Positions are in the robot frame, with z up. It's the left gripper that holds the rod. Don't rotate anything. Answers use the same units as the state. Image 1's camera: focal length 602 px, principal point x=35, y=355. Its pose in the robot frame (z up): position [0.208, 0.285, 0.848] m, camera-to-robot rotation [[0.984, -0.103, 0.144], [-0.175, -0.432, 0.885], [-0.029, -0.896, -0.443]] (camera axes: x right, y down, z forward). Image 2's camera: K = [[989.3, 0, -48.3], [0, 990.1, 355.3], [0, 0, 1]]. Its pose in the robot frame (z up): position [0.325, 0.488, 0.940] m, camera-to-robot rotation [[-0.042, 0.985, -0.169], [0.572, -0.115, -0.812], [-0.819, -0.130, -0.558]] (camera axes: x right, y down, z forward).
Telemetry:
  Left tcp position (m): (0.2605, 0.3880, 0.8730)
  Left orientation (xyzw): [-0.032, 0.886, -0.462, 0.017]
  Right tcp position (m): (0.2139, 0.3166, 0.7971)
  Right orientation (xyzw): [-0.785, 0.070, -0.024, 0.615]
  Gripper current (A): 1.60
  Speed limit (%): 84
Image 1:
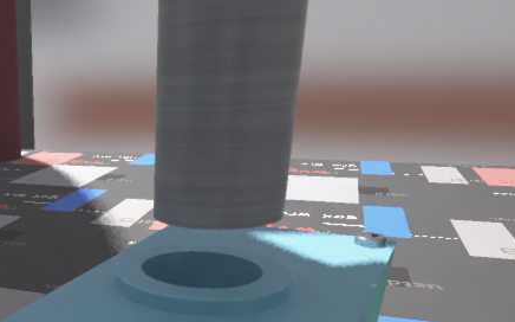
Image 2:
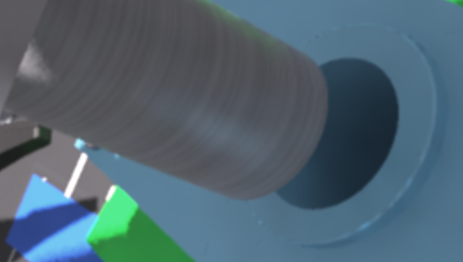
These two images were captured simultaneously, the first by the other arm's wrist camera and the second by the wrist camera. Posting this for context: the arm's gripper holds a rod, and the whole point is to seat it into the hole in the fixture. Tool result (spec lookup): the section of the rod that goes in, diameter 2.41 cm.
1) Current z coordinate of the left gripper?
0.8730
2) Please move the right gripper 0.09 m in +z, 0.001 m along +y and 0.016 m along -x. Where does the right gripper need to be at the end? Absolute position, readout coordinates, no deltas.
(0.1979, 0.3176, 0.8871)
